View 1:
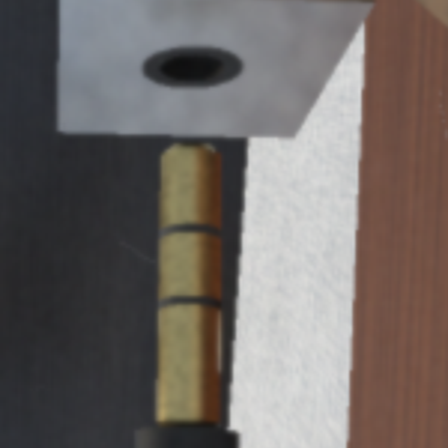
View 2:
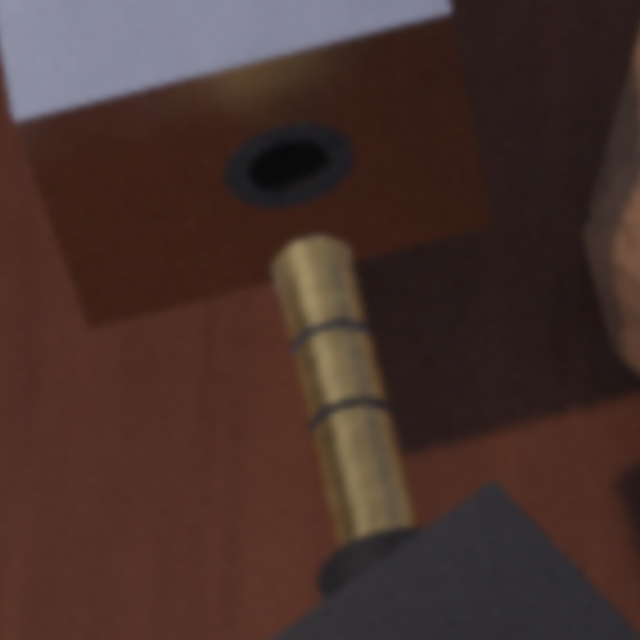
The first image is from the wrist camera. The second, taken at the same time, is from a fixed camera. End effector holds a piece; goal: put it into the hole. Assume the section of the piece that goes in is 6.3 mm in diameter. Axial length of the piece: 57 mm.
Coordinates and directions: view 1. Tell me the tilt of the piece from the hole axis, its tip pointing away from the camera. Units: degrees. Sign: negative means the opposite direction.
0.0
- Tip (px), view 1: (191, 149)
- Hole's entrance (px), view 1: (192, 67)
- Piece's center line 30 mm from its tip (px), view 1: (188, 432)
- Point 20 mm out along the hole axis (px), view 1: (190, 249)
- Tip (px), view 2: (309, 253)
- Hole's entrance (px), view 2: (289, 166)
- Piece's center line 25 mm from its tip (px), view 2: (371, 511)
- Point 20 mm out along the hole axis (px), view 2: (336, 362)
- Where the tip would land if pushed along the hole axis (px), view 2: (288, 166)
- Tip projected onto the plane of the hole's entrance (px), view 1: (192, 68)
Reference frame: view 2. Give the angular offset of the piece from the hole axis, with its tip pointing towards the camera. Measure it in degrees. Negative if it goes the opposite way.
-0.1
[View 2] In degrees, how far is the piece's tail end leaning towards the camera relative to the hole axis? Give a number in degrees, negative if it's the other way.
0.1
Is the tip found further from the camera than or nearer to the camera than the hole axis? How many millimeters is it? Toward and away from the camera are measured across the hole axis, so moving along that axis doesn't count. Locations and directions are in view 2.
0.0 mm
